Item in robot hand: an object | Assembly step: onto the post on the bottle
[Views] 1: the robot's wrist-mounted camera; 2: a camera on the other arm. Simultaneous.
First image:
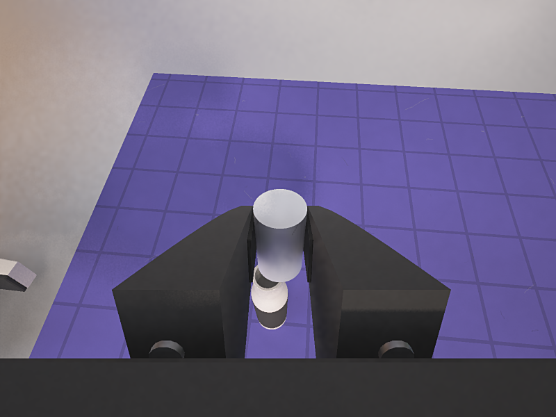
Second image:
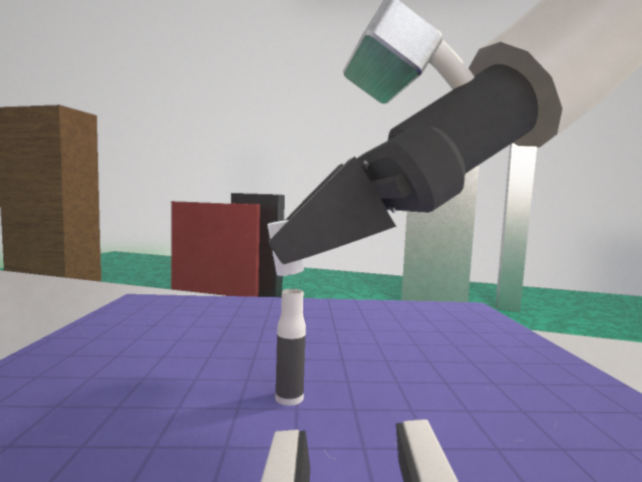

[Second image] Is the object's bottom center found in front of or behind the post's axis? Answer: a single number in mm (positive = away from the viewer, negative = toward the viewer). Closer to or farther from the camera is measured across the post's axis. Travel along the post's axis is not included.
5

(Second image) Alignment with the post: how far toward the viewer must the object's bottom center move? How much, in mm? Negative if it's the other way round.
5
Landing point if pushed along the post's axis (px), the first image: (279, 272)
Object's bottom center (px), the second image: (290, 272)
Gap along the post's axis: 11 mm

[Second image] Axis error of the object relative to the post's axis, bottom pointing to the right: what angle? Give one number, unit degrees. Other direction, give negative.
12
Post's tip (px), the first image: (267, 275)
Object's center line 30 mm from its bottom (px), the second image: (281, 223)
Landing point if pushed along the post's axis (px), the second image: (290, 289)
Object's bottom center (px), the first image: (279, 263)
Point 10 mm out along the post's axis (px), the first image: (266, 266)
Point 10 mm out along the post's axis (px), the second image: (293, 275)
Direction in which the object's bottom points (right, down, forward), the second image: [0.17, 0.98, 0.12]
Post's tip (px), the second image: (292, 291)
